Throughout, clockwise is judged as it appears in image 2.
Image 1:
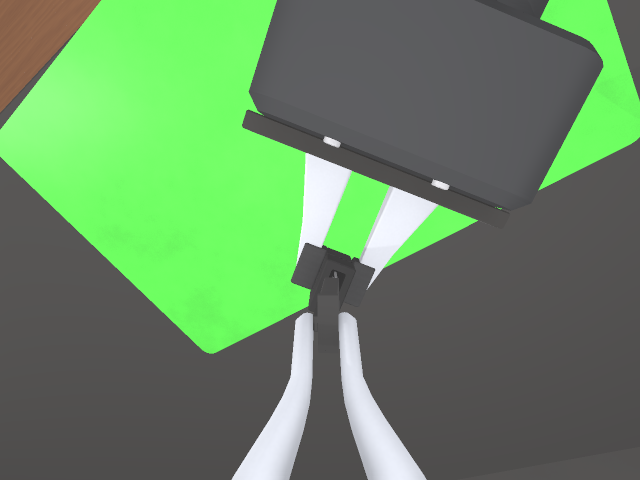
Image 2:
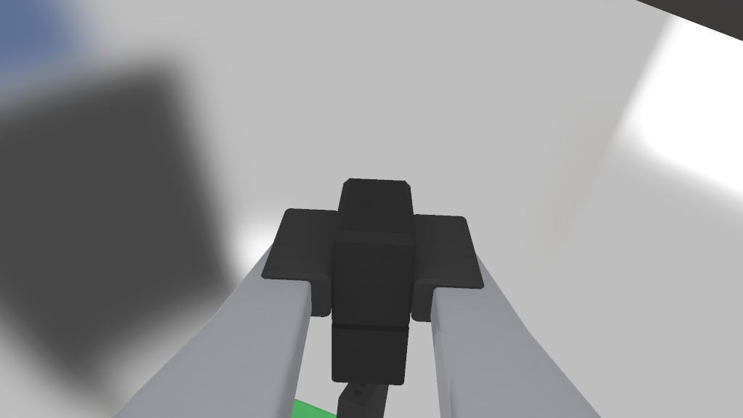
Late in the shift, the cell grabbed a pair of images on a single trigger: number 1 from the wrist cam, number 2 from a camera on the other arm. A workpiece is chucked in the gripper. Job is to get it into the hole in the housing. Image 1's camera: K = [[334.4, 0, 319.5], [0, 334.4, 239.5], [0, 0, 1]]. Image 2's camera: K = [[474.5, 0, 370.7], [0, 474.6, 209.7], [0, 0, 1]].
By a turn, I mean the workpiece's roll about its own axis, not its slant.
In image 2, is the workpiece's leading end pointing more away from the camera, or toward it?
toward
